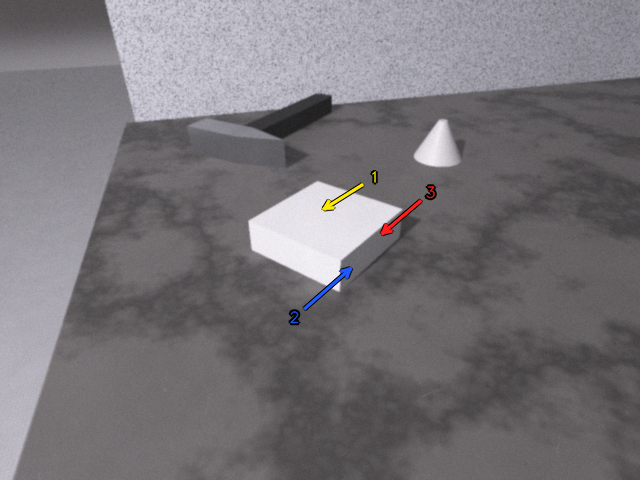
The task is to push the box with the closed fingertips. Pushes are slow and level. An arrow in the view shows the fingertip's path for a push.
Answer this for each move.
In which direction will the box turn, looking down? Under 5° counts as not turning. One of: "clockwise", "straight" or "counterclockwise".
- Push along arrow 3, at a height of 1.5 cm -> clockwise
